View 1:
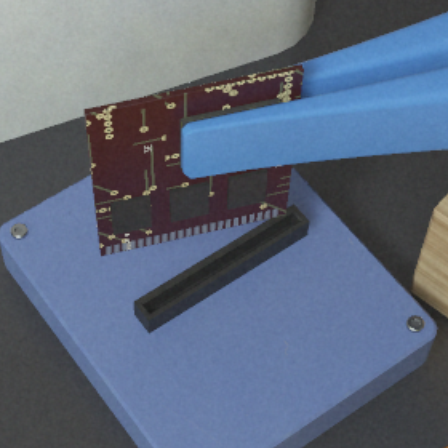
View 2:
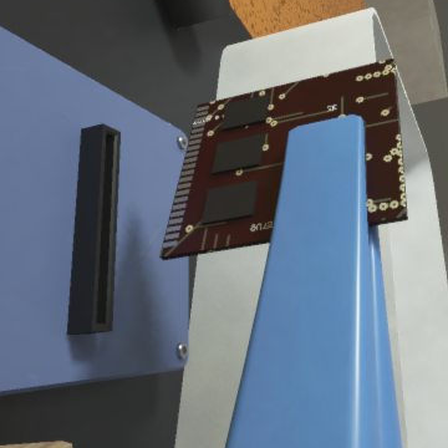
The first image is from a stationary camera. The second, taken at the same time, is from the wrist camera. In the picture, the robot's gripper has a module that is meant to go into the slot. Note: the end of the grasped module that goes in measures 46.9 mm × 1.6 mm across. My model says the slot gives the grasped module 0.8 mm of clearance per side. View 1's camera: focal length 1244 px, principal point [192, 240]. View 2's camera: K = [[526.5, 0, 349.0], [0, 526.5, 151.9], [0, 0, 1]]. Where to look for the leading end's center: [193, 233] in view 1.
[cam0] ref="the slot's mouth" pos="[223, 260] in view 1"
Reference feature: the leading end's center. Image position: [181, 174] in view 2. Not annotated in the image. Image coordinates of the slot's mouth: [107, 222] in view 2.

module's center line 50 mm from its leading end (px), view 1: [194, 107]
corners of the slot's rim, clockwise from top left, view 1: [143, 303], [292, 211], [300, 219], [150, 312]
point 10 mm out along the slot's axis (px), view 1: [224, 240]
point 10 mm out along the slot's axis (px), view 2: [141, 216]
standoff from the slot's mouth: 21 mm
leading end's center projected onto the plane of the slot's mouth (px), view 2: [111, 188]
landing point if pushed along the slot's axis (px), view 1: [193, 276]
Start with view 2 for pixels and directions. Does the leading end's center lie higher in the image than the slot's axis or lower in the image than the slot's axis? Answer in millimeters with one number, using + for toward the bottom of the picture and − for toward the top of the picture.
-8
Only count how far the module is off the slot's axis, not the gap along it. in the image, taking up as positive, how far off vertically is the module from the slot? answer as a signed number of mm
+8 mm
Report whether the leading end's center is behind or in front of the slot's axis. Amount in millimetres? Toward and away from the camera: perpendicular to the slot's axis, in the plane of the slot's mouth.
behind, 4 mm
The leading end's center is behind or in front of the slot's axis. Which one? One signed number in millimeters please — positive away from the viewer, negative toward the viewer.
4
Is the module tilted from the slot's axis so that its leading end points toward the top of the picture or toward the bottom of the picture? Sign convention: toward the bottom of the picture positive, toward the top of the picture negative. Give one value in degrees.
0
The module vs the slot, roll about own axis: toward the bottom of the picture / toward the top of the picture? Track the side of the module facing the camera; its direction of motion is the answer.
up
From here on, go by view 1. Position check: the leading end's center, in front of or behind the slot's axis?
in front
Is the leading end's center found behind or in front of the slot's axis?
in front
